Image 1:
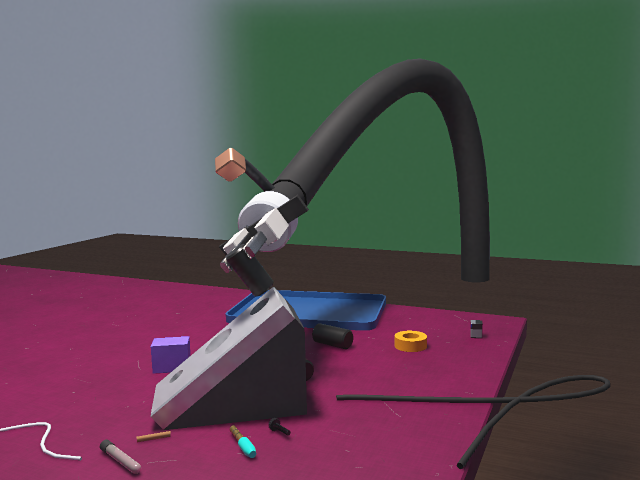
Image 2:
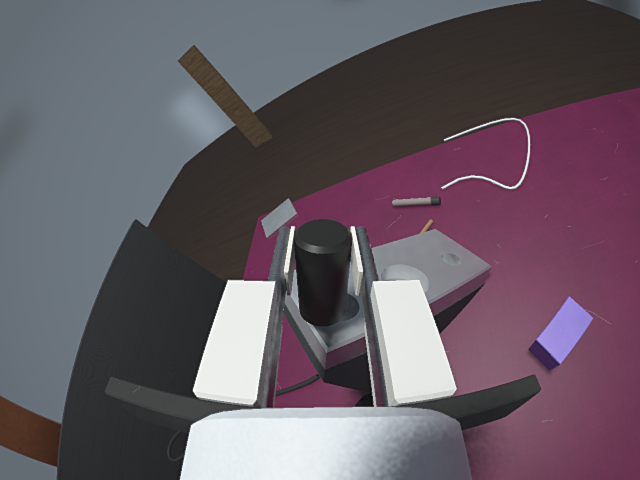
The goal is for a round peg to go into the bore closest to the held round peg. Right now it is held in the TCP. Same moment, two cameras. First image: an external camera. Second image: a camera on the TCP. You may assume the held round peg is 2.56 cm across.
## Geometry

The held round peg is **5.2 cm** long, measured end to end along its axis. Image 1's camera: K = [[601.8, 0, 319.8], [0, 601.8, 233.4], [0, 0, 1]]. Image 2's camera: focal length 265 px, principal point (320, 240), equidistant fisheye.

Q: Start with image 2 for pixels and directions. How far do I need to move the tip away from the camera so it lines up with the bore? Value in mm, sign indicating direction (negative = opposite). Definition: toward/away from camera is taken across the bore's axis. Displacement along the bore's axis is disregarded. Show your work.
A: Image 2: tip at (322, 310), bore at (338, 305)
Image 1: tip at (264, 289), bore at (259, 306)
Let g be the gap along the axis, d the offset away from image 2's camera, and s the offset to the right in image 2
s ≈ -9.2 mm
In image 2 it looks -3.7 mm out along the axis: 0.7 g + 0.71 d + 0.03 s = -3.7
In image 1 it looks 9.2 mm out along the axis: 0.96 g - 0.21 d + 0.17 s = 9.2
Solving: g = 8.4 mm, d = -13.1 mm
Answer: 13.1
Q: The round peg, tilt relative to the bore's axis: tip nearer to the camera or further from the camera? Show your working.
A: If it were straight, the round peg would be seen about 43° from end-on
It's seen about 40° from end-on
Its rear end leans 43 - 40 = 3° nearer to the camera, so its tip points further from the camera
Answer: further
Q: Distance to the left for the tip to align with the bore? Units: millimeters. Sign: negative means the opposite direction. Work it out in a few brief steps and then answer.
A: Tip at (322, 310), bore at (338, 305)
Gap along the axis ≈ 8.3 mm
Pushed straight in, it lands at (321, 320)
Its miss has a component of 15.4 px to the left
Scale that way ≈ 1.68 px/mm
Offset = 15.4 / 1.68 = 9.2 mm
Answer: -9.2
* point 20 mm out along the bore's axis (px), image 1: (247, 292)
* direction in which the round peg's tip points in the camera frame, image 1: [0.58, 0.79, 0.20]
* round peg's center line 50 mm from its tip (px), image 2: (323, 236)
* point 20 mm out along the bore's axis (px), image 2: (341, 280)
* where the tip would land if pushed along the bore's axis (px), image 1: (269, 295)
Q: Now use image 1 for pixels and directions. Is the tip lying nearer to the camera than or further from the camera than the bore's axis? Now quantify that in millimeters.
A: further, 4.7 mm
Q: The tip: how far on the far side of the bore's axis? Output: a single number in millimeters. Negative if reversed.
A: 4.7
